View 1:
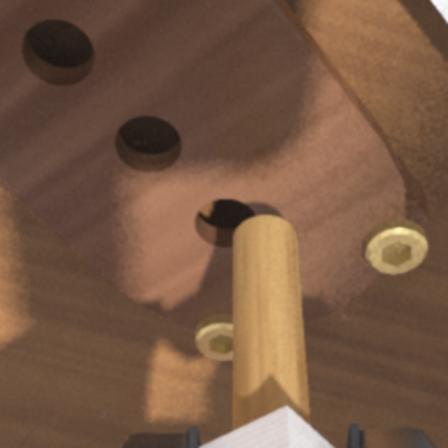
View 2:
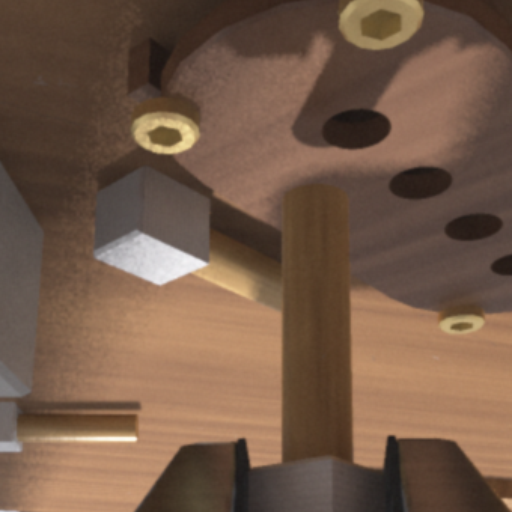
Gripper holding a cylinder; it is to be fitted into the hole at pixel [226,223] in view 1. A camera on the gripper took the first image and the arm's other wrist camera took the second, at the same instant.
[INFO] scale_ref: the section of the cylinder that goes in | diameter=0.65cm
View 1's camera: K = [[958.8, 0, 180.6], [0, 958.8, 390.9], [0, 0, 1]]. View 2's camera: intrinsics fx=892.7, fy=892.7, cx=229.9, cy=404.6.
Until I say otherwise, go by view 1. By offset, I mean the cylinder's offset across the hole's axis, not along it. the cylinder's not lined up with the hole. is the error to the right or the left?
to the right

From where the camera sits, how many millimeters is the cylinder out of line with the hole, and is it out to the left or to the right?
4.1 mm, to the right

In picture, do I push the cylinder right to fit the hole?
No

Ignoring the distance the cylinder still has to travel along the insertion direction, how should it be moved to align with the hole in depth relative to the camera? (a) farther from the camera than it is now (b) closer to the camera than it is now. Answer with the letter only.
a

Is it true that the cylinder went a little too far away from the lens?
No

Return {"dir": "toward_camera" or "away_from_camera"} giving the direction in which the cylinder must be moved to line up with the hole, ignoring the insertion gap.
{"dir": "away_from_camera"}
